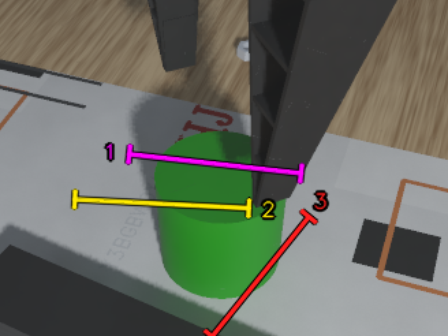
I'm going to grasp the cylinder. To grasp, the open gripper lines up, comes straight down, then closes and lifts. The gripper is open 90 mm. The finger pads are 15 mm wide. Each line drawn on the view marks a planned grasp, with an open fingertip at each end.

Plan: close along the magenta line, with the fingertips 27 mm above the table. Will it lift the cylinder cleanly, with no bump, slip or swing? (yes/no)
no
